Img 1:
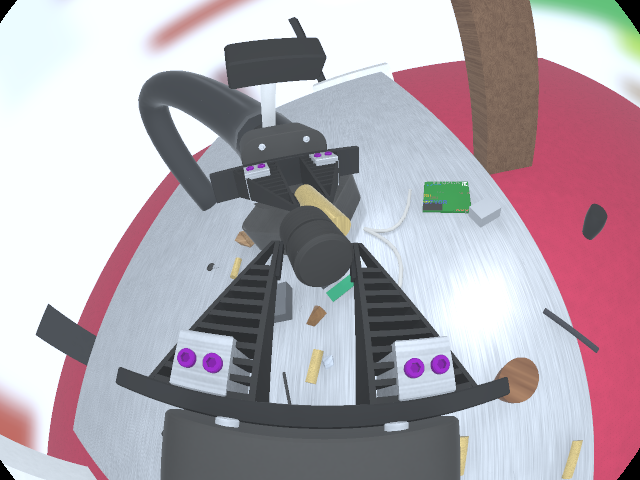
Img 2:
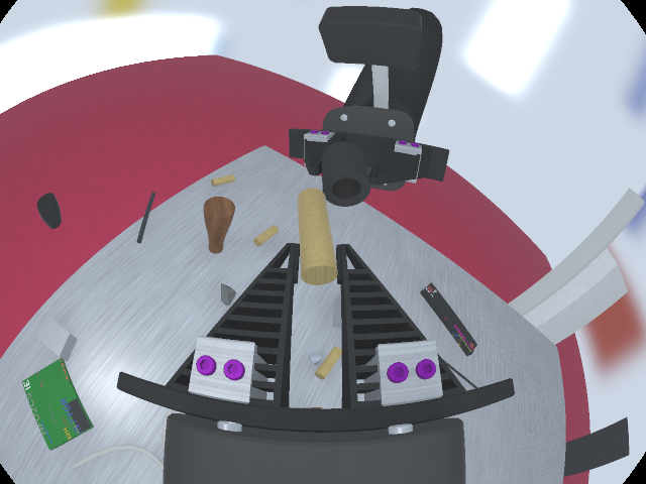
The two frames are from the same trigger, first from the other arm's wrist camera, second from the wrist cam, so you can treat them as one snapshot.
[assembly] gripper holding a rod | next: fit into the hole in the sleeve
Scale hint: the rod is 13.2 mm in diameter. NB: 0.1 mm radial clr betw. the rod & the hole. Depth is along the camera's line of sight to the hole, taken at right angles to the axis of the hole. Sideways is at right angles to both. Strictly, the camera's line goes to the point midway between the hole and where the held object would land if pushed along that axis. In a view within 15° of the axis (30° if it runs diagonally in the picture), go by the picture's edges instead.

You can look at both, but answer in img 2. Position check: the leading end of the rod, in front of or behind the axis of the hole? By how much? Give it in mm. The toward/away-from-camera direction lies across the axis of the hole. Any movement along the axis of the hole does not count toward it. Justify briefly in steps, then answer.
Img 2: leading end at (311, 199), hole at (346, 190)
Img 1: leading end at (338, 228), hole at (304, 229)
Let g be the gap along the axis, d the offset away from img 2's camera, and s the offset to the right in img 2
s ≈ -16.4 mm
In img 2 it looks 2.3 mm out along the axis: 0.68 g + 0.73 d + 0.08 s = 2.3
In img 1 it looks -7.8 mm out along the axis: 0.53 g - 0.77 d + 0.36 s = -7.8
Solving: g = 1.5 mm, d = 3.5 mm
Answer: Behind, 3.5 mm

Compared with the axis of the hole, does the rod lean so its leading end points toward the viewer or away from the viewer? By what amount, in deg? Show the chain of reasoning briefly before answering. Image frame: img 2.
Leading end at (311, 199)
30 mm back along its center line: (316, 250)
If it were straight, that would be at (310, 253)
The difference has a component of 2.8 px toward the viewer
At about 1.42 px/mm, that's 2.8 / 1.42 = 2.0 mm
Its tail end leans asin(2.0 / 30) = 4° that way, so its leading end points away from the viewer
Answer: Away, 4°

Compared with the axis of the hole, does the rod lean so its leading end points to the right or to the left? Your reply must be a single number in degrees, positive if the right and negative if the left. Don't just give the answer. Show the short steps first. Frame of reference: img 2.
Leading end at (311, 199)
30 mm back along its center line: (316, 250)
If it were straight, that would be at (310, 253)
The difference has a component of 7.2 px to the right
At about 2.59 px/mm, that's 7.2 / 2.59 = 2.8 mm
Its tail end leans asin(2.8 / 30) = 5° that way, so its leading end points to the left
Answer: -5

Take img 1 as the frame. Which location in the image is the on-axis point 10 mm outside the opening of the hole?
(298, 219)

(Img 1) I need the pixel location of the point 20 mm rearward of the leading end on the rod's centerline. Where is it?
(320, 210)

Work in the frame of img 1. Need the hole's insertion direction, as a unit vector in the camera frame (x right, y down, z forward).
[0.32, 0.49, -0.81]

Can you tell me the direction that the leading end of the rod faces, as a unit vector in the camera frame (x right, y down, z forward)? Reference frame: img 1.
[0.41, 0.53, -0.75]

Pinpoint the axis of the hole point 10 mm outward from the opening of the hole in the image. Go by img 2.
(348, 205)

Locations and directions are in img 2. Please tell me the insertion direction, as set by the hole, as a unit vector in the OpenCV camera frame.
[0.00, -0.82, 0.57]

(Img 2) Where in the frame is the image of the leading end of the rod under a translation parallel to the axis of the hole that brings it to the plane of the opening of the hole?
(311, 197)

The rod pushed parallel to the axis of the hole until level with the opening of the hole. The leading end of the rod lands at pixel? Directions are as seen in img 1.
(339, 230)
